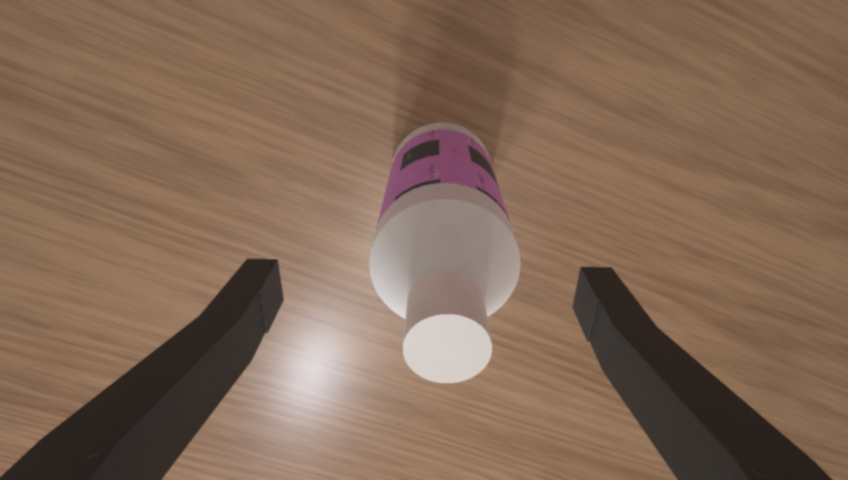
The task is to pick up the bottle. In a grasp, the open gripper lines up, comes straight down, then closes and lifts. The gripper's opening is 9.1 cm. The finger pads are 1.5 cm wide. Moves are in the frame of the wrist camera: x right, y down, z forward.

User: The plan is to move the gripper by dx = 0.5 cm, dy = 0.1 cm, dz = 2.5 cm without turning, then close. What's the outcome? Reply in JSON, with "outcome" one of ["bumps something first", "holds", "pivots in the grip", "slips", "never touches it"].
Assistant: {"outcome": "holds"}
